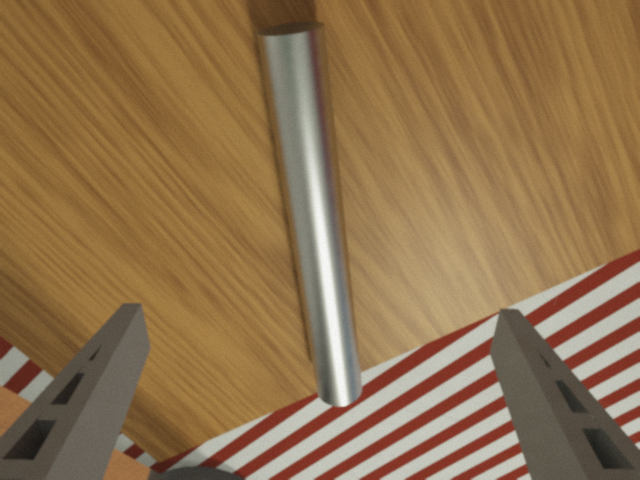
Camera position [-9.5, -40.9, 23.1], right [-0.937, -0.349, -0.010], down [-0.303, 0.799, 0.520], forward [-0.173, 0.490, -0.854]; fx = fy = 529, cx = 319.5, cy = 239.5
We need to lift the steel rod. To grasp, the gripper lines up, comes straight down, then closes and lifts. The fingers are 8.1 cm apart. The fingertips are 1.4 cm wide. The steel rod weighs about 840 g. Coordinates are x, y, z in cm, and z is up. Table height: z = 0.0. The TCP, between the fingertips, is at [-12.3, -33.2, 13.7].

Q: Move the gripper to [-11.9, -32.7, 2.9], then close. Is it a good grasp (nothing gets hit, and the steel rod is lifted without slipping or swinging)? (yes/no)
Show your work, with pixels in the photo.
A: Open fingertips: [210, 160] and [407, 162]
Their height above the table: 2.9 cm
Way in: clear.
Between the pads: nothing. They close 0.2 cm short of it.
Answer: no

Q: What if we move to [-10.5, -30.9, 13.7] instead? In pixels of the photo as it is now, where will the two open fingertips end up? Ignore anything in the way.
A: [56, 373] and [382, 378]

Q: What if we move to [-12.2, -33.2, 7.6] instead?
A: [196, 204] and [442, 207]

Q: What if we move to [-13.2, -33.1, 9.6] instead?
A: [215, 247] and [483, 251]

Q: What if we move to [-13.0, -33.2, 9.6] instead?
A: [209, 242] and [478, 246]
